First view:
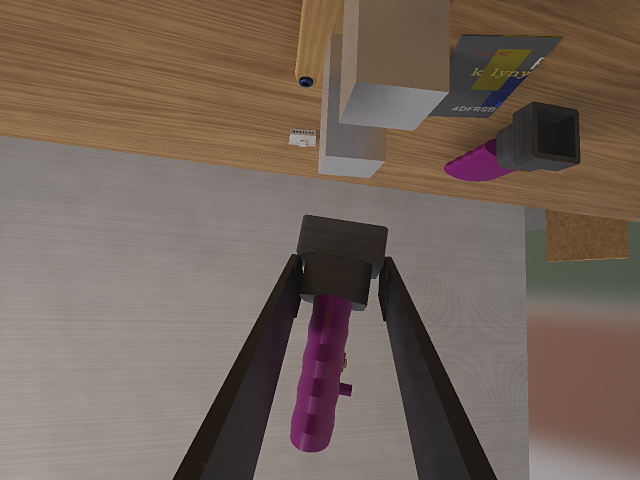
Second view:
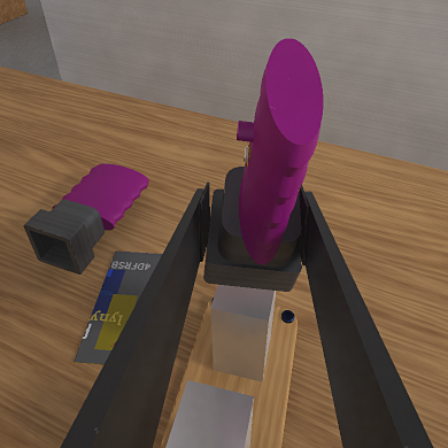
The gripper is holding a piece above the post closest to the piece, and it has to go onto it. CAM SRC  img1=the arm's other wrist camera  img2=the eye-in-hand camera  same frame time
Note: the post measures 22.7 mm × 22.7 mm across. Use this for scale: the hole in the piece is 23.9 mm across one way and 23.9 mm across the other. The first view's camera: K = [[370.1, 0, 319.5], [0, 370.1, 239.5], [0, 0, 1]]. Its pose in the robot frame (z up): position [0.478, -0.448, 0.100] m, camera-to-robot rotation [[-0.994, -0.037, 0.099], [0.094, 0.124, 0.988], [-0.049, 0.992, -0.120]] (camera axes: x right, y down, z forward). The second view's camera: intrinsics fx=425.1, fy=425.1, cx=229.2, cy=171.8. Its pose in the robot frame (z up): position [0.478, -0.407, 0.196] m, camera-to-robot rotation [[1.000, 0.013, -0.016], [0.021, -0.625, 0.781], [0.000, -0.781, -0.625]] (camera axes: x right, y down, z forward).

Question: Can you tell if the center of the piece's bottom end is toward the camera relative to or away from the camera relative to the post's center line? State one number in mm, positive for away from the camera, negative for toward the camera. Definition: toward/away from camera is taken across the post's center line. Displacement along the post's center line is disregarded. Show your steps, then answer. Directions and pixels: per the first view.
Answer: The first view: leading end at (344, 233), post at (349, 167)
The second view: leading end at (249, 248), post at (245, 290)
Let g be the gap along the axis, d the offset away from the first view's camera, and s the offset to the right in the first view
s ≈ -0.8 mm
In the first view it looks 24.9 mm out along the axis: 0.95 g + 0.31 d = 24.9
In the second view it looks 14.2 mm out along the axis: 0.59 g + 0.81 d - 0.01 s = 14.2
Solving: g = 26.9 mm, d = -2.1 mm
Answer: -2.1

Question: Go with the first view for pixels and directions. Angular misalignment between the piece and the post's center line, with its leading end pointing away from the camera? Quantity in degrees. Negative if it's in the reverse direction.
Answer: 9

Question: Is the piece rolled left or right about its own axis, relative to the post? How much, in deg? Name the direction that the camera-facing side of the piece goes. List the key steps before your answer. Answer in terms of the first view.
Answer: Across its leading end, its midline runs from (306, 227) to (384, 239)
Matched to the post, that would run from (306, 224) to (382, 241)
So it's rolled about 11° left
Answer: Left, 11°

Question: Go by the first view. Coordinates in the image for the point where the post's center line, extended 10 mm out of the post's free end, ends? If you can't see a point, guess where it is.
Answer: (348, 192)

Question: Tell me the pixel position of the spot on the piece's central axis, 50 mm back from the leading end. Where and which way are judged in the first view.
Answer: (322, 366)

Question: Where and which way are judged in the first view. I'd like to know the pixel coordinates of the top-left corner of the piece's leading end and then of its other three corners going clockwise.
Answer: (302, 213), (389, 226), (379, 249), (309, 238)

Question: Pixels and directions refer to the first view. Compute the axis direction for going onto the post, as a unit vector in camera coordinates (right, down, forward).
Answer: [0.05, -0.99, 0.12]

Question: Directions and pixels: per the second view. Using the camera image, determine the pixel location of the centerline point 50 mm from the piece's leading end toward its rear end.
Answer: (275, 151)

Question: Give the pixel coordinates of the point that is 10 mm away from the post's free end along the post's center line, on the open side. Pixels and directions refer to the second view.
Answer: (246, 274)

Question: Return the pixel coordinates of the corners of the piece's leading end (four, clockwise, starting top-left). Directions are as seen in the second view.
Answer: (210, 210), (289, 219), (293, 292), (202, 283)

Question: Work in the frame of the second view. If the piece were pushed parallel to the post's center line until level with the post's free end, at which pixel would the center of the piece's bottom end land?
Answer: (247, 293)

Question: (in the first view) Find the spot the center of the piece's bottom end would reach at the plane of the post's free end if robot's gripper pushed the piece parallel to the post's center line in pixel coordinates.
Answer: (347, 166)

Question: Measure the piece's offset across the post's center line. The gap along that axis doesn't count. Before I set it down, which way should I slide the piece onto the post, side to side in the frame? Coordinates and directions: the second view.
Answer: Left

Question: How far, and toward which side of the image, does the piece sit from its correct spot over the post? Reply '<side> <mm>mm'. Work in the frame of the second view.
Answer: right 0.8mm
